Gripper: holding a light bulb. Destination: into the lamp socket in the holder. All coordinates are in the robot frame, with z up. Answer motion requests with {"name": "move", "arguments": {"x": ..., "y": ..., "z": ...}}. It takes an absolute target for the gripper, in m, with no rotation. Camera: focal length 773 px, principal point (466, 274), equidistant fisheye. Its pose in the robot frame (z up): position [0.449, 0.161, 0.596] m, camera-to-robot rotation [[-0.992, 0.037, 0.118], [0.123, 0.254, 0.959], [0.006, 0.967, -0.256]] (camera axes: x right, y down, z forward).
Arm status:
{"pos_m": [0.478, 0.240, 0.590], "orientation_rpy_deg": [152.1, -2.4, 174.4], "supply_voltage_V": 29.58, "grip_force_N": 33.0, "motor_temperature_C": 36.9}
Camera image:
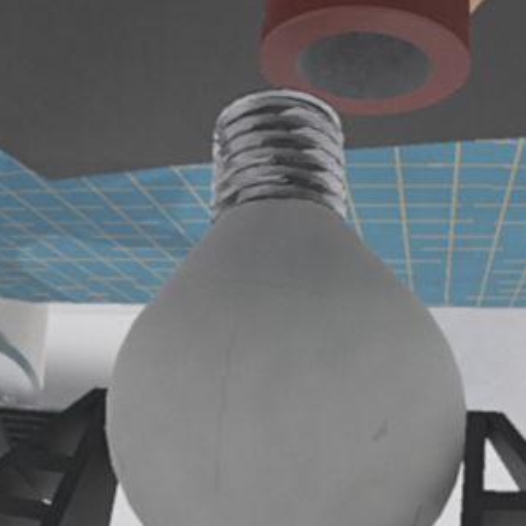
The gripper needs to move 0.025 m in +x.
{"name": "move", "arguments": {"x": 0.503, "y": 0.240, "z": 0.590}}
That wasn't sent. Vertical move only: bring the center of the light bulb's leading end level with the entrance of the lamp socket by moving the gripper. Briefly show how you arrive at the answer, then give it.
Now at [0.478, 0.240, 0.590]
Move by [0.000, 0.000, -0.008]
x: 0.478 + 0.000 = 0.478
y: 0.240 + 0.000 = 0.240
z: 0.590 - 0.008 = 0.582
=> {"name": "move", "arguments": {"x": 0.478, "y": 0.240, "z": 0.582}}
